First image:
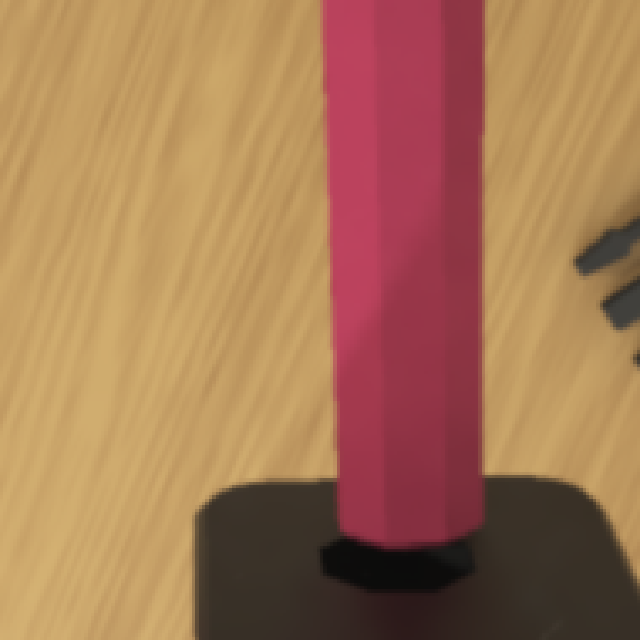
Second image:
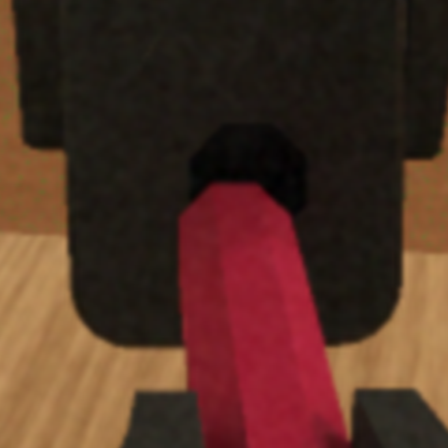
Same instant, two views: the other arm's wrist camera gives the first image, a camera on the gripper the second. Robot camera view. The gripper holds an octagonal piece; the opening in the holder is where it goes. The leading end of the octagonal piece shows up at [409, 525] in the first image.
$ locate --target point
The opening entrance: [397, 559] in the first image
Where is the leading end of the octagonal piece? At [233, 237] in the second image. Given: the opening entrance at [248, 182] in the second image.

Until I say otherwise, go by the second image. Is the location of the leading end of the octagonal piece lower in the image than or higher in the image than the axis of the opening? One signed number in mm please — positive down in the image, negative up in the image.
+5.9
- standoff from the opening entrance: 0.4 mm
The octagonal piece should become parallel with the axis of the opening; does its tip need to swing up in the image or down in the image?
down
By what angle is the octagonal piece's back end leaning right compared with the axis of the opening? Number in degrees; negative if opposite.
+2
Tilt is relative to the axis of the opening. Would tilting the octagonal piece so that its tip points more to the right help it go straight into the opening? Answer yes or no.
yes
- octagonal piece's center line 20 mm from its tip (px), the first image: [406, 291]
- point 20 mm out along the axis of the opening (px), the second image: [250, 223]
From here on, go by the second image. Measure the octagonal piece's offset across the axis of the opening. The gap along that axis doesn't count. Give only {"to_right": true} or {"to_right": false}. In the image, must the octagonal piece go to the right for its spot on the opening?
{"to_right": true}
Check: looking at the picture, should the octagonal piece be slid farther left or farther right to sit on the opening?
Farther right
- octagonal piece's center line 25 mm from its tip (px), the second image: [244, 305]
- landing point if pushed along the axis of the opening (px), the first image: [409, 530]
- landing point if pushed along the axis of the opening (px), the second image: [233, 236]
